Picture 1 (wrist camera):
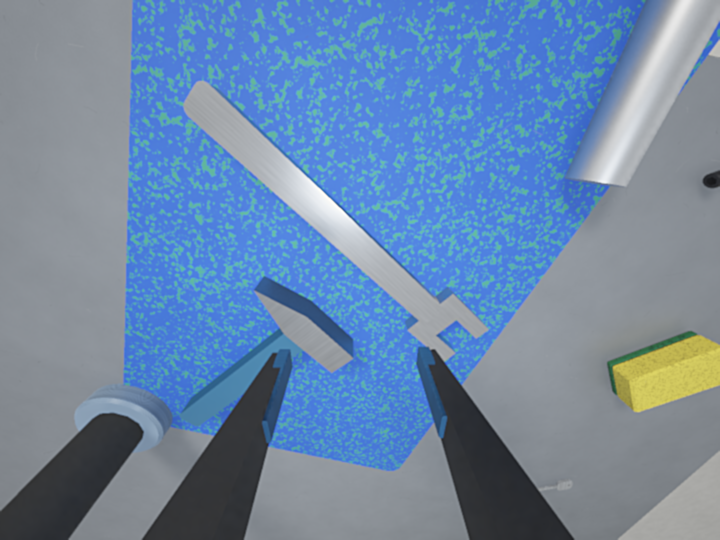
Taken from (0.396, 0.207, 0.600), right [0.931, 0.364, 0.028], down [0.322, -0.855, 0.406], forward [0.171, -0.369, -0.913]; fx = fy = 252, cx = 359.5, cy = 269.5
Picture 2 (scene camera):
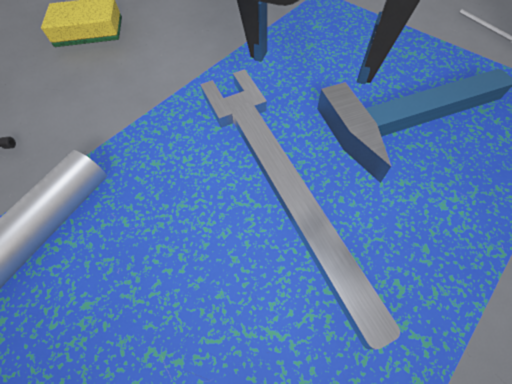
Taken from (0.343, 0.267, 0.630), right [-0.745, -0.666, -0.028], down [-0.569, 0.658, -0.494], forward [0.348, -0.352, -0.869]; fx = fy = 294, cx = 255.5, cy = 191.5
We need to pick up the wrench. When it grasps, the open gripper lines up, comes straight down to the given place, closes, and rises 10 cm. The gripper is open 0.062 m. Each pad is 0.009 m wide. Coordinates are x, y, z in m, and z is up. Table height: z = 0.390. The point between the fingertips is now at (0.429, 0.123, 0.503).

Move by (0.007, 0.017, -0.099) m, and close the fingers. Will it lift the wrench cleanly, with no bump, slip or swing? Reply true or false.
false

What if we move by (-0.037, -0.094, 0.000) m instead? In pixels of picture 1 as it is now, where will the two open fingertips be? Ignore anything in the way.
(190, 454) and (293, 451)

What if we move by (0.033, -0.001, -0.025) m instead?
(353, 343) and (454, 341)
